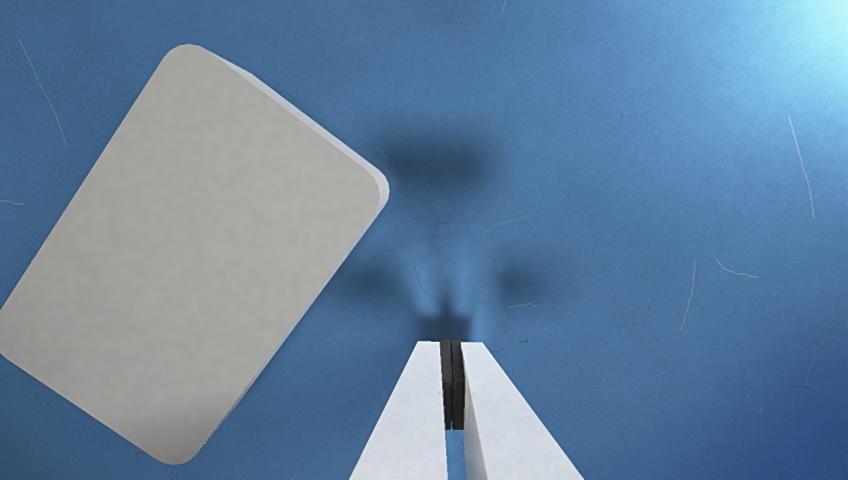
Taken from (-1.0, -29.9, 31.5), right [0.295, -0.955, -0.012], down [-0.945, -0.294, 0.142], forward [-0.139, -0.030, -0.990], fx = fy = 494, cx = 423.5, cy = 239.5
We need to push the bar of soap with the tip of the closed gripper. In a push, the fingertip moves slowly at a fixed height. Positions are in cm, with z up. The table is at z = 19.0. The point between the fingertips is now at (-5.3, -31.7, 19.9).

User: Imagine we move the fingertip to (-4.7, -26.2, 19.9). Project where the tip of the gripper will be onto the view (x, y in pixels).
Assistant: (238, 272)

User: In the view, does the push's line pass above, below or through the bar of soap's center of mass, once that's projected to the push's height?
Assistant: Through it

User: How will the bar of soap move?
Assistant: It slides along with almost no turn.

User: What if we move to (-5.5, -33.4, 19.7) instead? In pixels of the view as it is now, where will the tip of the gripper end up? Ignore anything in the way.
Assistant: (511, 386)
